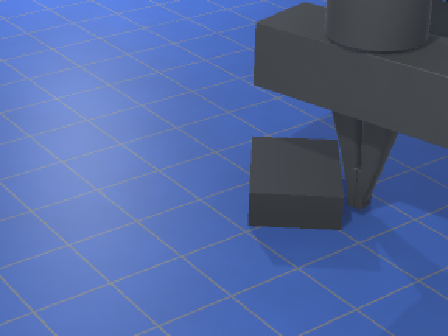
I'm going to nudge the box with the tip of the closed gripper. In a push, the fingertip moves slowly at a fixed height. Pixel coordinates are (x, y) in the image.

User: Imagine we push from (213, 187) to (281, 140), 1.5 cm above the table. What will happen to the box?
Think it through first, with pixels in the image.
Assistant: In the image, it goes mostly right.
The center of mass is at (294, 181).
The push's line passes above the center of mass.
Pushing right, above the center of mass, turns it clockwise.
Answer: It slides, and turns clockwise by about 25° (seen from above).
